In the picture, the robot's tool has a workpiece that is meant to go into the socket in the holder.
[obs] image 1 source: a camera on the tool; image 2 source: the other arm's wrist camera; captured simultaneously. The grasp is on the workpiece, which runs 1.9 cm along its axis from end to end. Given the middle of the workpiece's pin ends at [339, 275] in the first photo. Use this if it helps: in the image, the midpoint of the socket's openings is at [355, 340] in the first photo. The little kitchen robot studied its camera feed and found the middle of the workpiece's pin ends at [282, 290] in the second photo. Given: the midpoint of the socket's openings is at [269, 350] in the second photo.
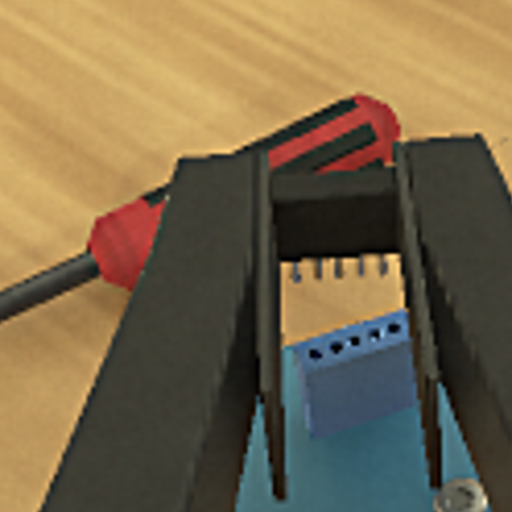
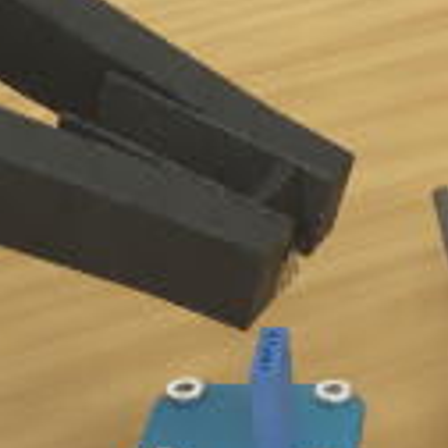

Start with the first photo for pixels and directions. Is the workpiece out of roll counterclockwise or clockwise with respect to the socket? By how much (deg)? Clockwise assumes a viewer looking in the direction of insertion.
Clockwise, 15.9°
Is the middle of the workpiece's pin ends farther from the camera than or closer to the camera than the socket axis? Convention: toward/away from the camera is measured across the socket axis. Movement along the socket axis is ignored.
Farther
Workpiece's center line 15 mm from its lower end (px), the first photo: [334, 203]
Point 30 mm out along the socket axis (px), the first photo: [345, 201]
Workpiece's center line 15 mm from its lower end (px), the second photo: [275, 204]
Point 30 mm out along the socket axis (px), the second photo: [252, 181]
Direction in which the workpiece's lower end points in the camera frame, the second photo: [0.00, 0.82, 0.57]
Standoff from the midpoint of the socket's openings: 10.9 mm
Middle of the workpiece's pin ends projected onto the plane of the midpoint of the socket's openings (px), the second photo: [288, 349]
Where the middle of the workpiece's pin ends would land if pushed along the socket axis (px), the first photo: [343, 322]
